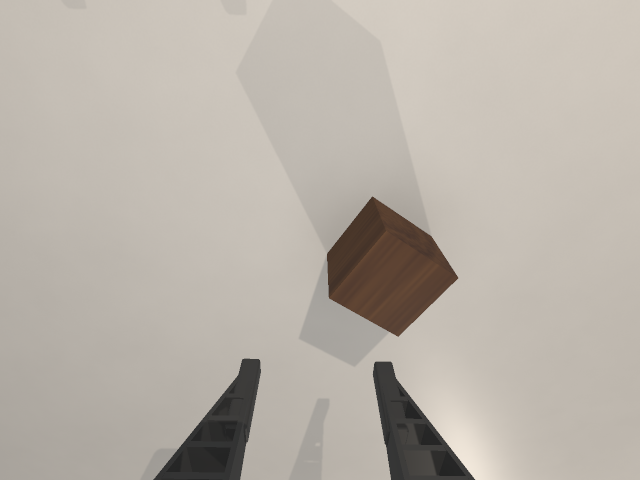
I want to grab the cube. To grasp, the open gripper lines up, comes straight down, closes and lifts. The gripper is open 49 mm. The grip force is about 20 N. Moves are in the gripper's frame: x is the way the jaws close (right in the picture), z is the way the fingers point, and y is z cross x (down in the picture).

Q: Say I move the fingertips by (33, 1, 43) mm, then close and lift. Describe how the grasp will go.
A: It slips out as the fingers close.
